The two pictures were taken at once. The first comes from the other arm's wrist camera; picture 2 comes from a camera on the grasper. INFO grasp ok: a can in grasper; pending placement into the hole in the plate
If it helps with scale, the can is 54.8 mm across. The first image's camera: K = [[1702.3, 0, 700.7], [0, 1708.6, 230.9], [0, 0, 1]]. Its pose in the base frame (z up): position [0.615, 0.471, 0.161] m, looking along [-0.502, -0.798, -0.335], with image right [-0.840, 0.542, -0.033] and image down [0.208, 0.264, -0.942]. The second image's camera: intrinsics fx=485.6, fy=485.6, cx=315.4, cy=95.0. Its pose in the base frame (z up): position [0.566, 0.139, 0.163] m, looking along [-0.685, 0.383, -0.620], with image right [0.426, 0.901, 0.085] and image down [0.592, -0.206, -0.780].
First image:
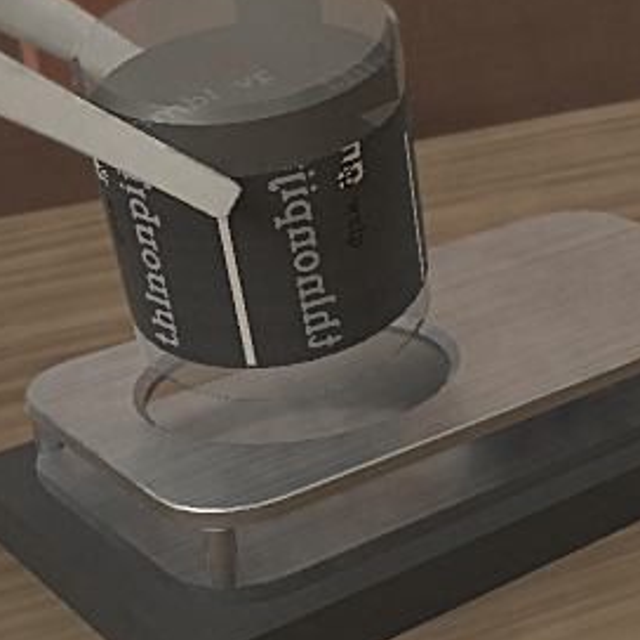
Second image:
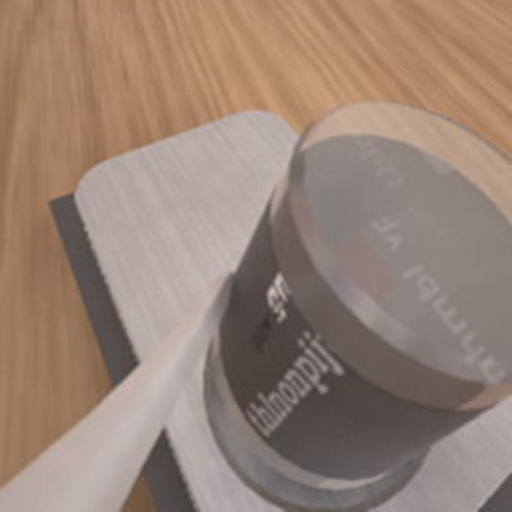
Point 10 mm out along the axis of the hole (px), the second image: (327, 348)

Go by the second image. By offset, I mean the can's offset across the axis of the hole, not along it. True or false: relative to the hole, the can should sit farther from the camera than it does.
True

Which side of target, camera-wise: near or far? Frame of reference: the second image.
Near.
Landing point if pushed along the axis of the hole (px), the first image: (294, 368)
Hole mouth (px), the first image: (299, 371)

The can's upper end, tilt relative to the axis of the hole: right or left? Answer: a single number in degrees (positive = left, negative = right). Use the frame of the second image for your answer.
-15

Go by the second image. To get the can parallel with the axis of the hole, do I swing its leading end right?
Yes
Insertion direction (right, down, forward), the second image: [-0.09, 0.78, 0.62]
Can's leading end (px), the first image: (287, 314)
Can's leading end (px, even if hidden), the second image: (322, 350)
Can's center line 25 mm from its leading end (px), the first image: (267, 205)
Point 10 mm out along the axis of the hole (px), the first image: (293, 322)
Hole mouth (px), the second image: (323, 365)
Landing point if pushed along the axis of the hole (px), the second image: (318, 369)
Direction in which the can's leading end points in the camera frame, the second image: [-0.34, 0.73, 0.59]
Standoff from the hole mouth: 11.2 mm
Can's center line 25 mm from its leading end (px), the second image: (362, 301)

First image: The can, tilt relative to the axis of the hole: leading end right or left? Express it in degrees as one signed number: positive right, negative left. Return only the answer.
3

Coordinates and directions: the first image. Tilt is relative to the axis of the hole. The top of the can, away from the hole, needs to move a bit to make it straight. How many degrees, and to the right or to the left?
3° to the right
